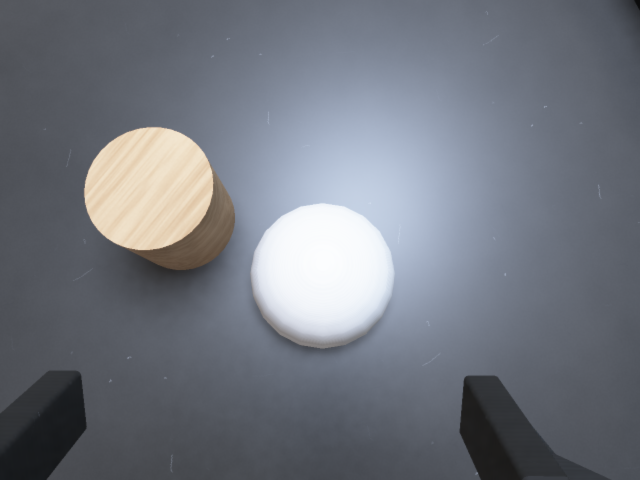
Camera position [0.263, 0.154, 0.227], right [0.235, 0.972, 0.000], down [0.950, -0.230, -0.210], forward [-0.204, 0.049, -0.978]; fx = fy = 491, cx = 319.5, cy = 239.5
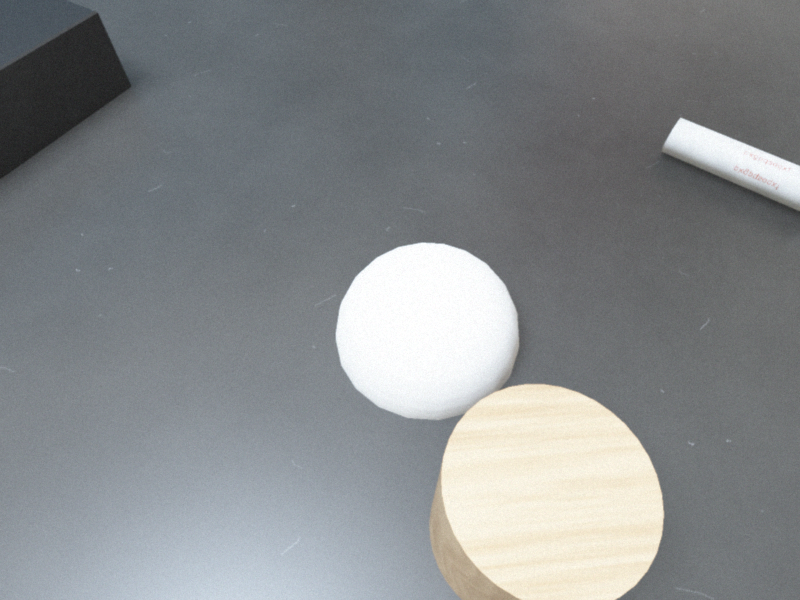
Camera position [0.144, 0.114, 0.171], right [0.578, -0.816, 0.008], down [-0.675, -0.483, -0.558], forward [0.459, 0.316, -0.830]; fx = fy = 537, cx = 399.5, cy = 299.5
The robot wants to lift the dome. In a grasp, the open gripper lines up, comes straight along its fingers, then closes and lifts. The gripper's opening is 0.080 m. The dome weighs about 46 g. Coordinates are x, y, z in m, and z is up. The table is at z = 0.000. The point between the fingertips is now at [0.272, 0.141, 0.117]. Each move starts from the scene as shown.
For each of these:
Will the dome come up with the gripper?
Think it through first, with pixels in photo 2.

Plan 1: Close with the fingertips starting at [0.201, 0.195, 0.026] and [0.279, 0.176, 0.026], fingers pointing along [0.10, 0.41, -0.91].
Open fingertips: [293, 308] and [470, 192]
Their height above the table: 0.026 m
Way in: clear.
The fingers overlap it by 0.005 m from their tips.
They meet a corner or a slope.
That's too steep for friction to hold.
Answer: No

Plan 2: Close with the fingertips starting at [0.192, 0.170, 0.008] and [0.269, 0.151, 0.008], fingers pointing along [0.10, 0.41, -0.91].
Open fingertips: [341, 395] and [508, 268]
Their height above the table: 0.008 m
Way in: clear.
The fingers overlap it by 0.025 m from their tips.
Width at the pads: 0.062 m
Once gripped, the pads press on it about 20° from head-on.
Weight: about 46 g
Center of mass: [428, 315]
The pads can hold that.
Answer: Yes
